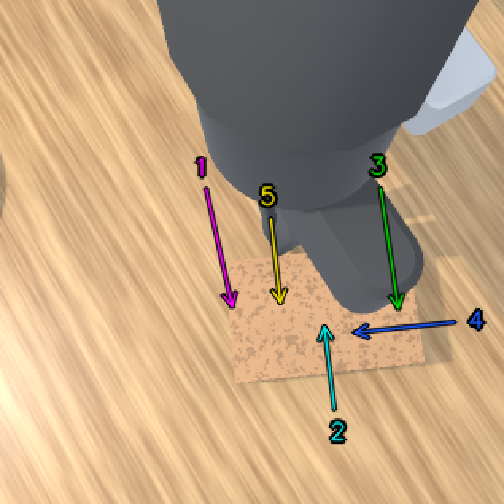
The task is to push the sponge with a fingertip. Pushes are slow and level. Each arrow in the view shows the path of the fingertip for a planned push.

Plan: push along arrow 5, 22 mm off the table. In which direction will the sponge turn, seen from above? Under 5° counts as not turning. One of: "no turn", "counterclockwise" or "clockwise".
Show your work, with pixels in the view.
The push goes from (271, 218) to (280, 302).
In the view, it goes mostly down.
The center of mass is at (320, 314).
The push's line passes left of the center of mass.
Pushing down, left of the center of mass, turns it counterclockwise.
Answer: counterclockwise
